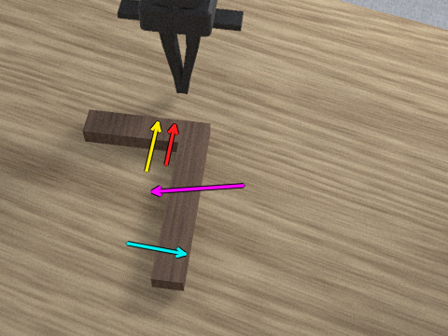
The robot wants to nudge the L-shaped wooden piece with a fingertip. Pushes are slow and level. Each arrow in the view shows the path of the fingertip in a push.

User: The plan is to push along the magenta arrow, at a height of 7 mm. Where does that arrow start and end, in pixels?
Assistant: From (243, 185) to (152, 191)

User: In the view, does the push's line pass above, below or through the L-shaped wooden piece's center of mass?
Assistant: Below it

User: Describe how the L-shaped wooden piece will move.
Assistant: It slides, and turns clockwise by about 15° (seen from above).
